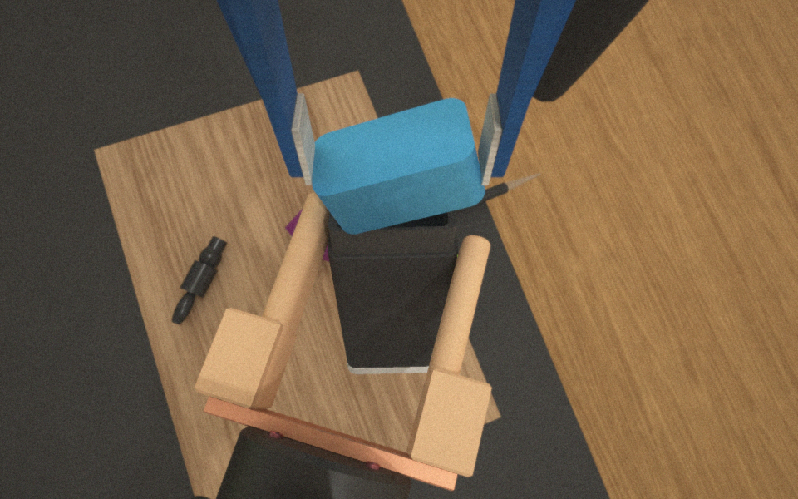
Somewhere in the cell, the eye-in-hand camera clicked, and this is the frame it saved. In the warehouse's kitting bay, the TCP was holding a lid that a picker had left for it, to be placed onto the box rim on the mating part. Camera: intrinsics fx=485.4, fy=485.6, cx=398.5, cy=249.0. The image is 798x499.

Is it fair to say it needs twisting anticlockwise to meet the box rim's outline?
No

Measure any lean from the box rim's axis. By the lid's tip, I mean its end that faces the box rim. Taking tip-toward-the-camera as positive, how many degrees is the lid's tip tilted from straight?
-12 degrees

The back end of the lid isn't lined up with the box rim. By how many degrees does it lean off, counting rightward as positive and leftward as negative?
-16°

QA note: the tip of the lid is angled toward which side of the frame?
Right

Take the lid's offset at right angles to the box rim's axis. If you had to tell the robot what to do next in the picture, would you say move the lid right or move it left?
I'd say move it left.

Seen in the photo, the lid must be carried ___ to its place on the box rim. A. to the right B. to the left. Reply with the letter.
B

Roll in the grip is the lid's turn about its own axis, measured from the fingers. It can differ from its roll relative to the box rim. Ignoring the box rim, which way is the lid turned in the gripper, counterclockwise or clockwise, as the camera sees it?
It's turned counterclockwise in the gripper.

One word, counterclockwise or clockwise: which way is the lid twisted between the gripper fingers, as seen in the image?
counterclockwise
